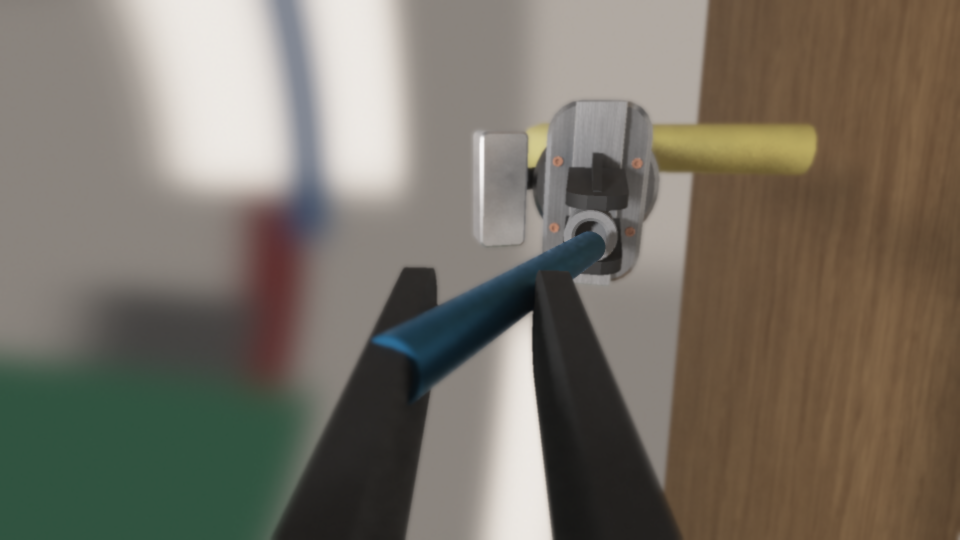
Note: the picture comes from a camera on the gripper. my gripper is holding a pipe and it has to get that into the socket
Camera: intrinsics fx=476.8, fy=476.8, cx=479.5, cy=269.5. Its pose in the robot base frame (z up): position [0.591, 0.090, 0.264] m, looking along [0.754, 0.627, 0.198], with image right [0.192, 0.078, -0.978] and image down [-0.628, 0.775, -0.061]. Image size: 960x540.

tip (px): [589, 246]
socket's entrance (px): [590, 236]
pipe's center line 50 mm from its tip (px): [529, 284]
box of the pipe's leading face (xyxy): [574, 231, 605, 262]
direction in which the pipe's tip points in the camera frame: [0.46, -0.20, 0.87]
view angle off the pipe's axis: 17 degrees
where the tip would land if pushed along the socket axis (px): [589, 237]
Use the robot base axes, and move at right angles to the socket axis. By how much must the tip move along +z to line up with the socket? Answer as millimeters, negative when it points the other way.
-0.2
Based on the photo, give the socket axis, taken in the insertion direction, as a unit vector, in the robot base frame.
[0.90, 0.43, -0.01]
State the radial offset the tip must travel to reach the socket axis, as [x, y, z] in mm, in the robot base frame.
[0.1, -0.3, -0.2]
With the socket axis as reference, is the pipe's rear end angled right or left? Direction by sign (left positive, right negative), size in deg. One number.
+14
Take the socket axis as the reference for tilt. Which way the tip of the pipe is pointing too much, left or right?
It points too much to the right.
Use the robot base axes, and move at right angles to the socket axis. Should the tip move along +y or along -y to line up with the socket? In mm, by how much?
-y, 0.3 mm
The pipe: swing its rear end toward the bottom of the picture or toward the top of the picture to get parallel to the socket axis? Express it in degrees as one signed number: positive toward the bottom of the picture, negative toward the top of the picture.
0
